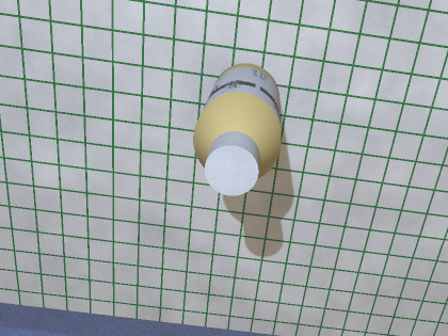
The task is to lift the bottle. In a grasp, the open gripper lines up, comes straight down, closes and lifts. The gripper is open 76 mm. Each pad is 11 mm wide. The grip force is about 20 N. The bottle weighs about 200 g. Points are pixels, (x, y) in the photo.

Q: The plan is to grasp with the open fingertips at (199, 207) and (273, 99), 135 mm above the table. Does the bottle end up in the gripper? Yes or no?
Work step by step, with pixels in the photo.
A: Way in: clear.
The fingers overlap it by 22 mm from their tips.
Width at the pads: 27 mm
Once gripped, the pads press on it head-on.
Weight: about 200 g
Center of mass: (241, 121), 1 mm horizontally from the middle of where it's gripped
The pads can hold that.
Answer: Yes
